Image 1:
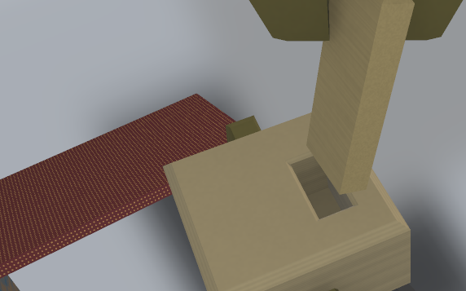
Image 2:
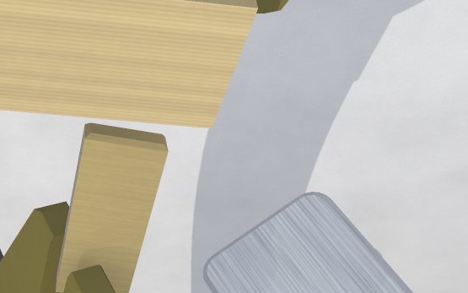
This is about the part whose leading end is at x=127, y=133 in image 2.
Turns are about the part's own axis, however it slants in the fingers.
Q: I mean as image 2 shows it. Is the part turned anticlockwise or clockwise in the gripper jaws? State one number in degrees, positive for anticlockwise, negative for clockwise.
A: -27
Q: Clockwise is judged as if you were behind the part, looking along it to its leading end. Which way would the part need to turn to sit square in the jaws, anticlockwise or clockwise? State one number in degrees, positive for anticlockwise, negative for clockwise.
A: -27
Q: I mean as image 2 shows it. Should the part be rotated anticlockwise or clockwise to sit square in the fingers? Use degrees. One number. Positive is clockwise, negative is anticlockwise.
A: -27
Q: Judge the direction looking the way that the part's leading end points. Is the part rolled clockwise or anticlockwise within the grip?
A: Anticlockwise
